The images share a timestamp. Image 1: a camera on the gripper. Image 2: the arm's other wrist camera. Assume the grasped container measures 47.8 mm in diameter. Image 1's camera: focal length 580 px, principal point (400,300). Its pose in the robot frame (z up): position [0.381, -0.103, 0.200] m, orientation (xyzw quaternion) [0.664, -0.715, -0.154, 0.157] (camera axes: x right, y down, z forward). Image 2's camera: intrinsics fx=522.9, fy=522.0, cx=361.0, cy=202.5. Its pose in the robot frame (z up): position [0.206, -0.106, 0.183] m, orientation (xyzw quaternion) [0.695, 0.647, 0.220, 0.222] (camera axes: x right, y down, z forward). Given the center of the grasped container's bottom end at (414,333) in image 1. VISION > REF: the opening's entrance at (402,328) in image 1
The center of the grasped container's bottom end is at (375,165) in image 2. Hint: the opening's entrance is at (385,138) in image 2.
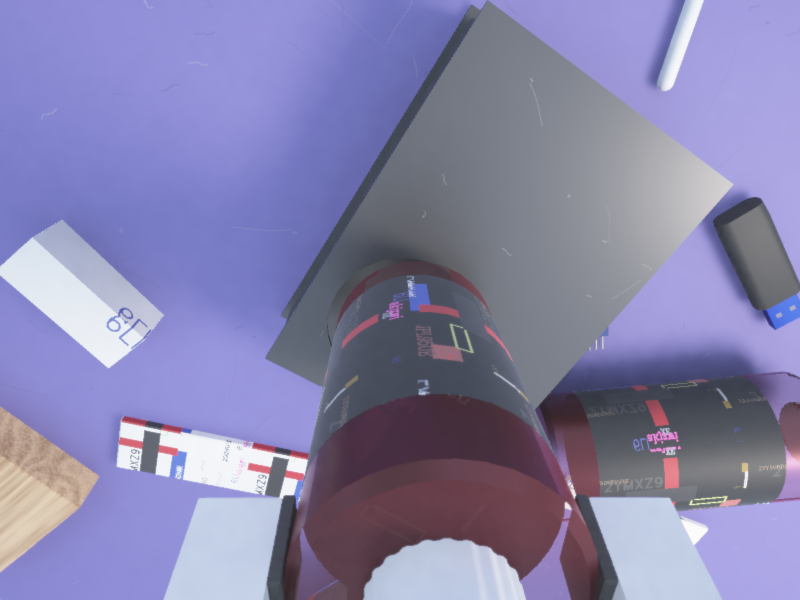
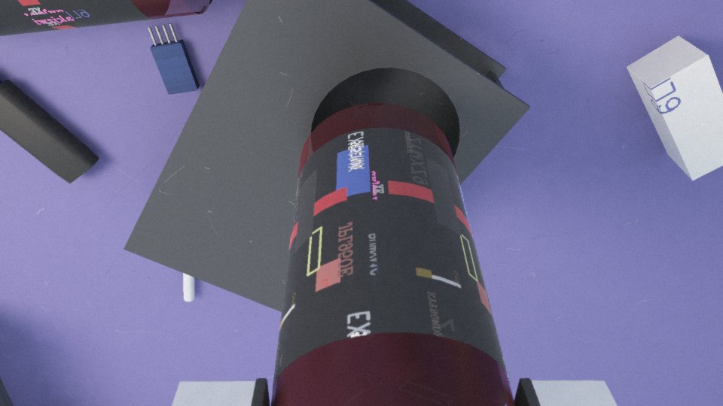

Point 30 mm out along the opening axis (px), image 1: (404,378)
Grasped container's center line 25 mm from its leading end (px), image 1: (418,371)
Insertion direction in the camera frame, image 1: [-0.02, -0.43, 0.90]
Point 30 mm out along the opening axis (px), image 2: (391,191)
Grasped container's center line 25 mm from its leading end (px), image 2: (379,219)
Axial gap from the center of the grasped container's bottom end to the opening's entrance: 10.6 mm
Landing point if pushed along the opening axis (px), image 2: (374,148)
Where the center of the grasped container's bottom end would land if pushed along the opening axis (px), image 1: (412,318)
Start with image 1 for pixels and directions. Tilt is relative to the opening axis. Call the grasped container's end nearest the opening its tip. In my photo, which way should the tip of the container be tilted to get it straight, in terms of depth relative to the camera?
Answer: Toward the camera
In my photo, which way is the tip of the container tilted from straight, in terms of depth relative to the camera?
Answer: Away from the camera
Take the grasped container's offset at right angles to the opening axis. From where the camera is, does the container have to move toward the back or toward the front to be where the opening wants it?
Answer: back
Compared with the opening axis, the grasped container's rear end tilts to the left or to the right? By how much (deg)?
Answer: 0 degrees
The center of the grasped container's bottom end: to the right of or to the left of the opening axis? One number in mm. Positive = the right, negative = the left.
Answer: 3.7
